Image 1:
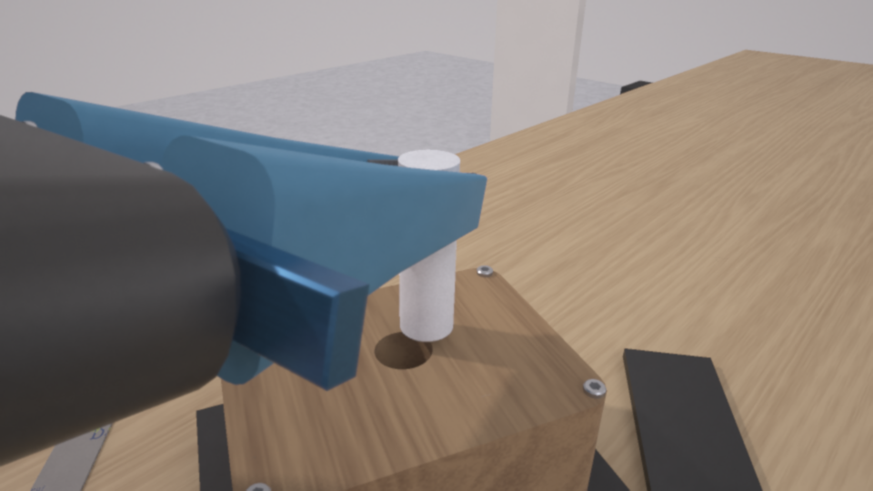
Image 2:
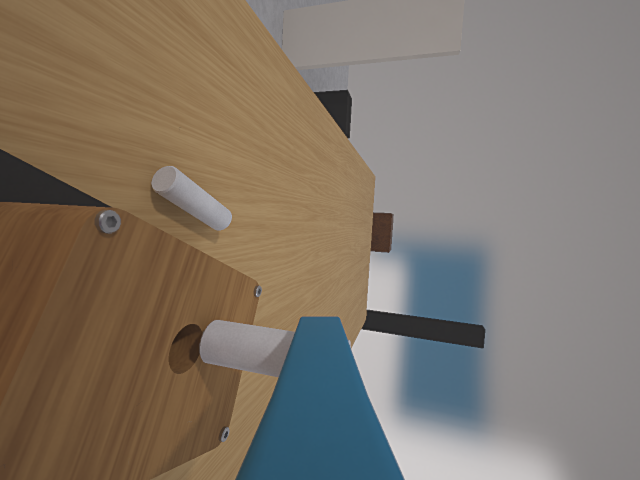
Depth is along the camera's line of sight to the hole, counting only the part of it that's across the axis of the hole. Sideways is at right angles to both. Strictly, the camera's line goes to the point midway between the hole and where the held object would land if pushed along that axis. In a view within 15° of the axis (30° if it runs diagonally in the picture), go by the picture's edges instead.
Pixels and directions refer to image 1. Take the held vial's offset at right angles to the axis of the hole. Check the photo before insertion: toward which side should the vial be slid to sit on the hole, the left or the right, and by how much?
The left, 7.9 mm
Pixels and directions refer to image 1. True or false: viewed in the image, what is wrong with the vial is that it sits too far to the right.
True
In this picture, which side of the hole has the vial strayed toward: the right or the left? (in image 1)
It has strayed toward the right.
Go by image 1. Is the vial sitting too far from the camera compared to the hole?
Yes
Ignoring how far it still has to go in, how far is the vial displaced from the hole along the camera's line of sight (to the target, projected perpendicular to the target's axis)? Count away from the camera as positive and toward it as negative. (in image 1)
+7.2 mm
